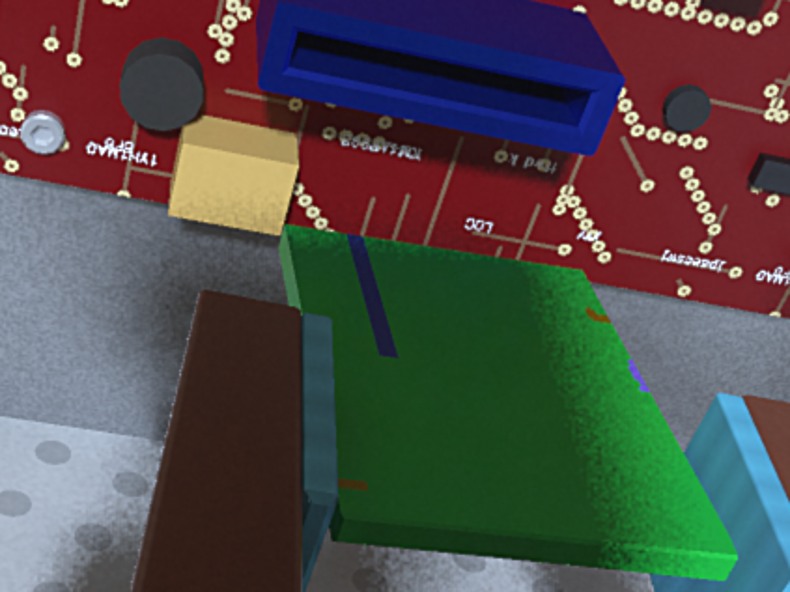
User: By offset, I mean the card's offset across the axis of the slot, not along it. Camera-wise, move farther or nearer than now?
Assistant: Nearer
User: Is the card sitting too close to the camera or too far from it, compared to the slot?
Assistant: Too far
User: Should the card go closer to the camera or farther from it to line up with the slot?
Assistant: Closer
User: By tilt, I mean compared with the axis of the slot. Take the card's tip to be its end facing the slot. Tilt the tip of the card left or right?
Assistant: Right
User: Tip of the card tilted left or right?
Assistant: Left
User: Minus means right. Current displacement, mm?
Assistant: 4.3 mm
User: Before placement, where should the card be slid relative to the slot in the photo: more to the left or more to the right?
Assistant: It should be slid more to the right.
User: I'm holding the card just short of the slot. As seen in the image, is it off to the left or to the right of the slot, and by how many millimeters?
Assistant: To the left, 4.3 mm
